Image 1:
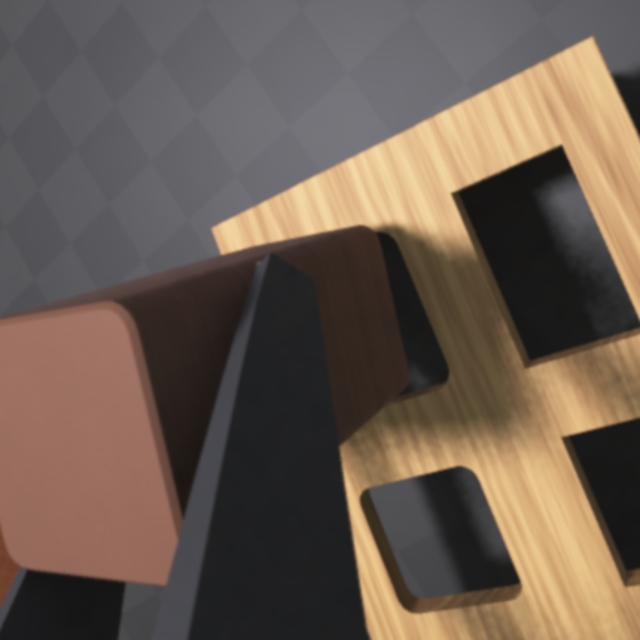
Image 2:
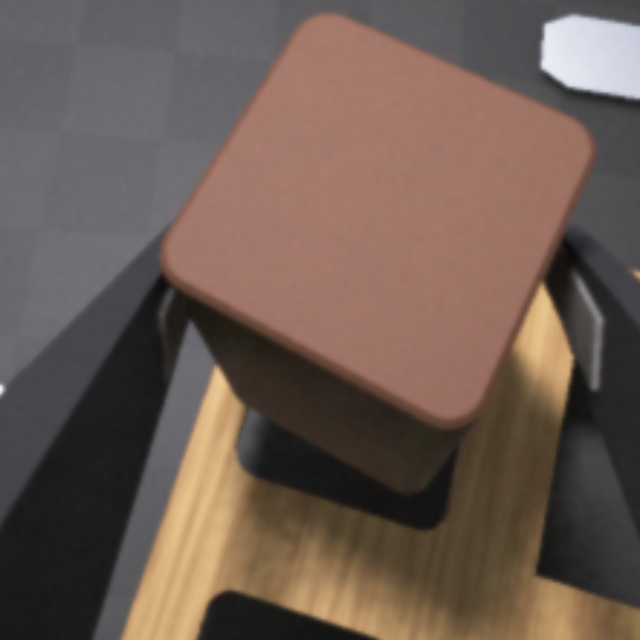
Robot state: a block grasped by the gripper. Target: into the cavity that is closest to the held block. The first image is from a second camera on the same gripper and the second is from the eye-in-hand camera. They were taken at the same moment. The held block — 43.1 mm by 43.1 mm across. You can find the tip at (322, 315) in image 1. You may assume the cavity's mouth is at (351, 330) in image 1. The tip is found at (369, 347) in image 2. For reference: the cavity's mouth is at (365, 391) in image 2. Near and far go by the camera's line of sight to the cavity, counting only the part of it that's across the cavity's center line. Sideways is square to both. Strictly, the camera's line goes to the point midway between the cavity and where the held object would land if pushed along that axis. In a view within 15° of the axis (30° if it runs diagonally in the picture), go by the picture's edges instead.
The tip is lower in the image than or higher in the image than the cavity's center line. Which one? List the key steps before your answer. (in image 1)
Tip at (322, 315), cavity at (351, 330)
Gap along the axis ≈ 8.7 mm
Pushed straight in, it lands at (336, 309)
Its miss has a component of 25.8 px toward the top of the picture
Scale that way ≈ 3.69 px/mm
Offset = 25.8 / 3.69 = 7.0 mm
So: Higher
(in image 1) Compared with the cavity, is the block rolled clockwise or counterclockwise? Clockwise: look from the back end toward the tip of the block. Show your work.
Across its tip, its midline runs from (304, 239) to (339, 391)
Matched to the cavity, that would run from (292, 243) to (352, 389)
So it's rolled about 12° clockwise
So: Clockwise
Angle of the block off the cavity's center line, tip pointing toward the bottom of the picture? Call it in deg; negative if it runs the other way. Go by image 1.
-1
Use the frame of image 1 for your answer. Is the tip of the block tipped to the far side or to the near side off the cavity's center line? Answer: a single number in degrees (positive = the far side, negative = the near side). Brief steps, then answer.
If it were straight, the block would be seen about 29° from end-on
It's seen about 33° from end-on
Its back end leans 33 - 29 = 4° to the far side, so its tip points to the near side
So: -4
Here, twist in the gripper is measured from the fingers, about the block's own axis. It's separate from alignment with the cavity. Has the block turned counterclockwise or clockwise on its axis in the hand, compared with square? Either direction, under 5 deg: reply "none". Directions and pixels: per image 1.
Clockwise
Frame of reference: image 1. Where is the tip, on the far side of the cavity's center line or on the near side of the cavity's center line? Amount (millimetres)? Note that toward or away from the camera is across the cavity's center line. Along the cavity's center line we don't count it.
1.2 mm to the far side
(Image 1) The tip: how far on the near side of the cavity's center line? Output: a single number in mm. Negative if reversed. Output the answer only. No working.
-1.2
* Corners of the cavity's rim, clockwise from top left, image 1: (258, 282), (390, 224), (456, 384), (315, 427)
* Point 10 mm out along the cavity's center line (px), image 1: (335, 339)
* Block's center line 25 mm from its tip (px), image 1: (269, 342)
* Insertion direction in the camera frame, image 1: [0.43, -0.09, 0.90]
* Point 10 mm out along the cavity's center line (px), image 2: (369, 382)
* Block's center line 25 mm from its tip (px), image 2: (372, 315)
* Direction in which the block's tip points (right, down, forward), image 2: [0.02, 0.45, 0.89]
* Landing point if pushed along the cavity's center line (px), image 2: (365, 356)
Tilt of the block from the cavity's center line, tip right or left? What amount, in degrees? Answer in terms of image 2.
4 deg right
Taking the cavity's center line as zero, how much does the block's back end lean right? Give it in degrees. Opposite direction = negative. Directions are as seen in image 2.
-4
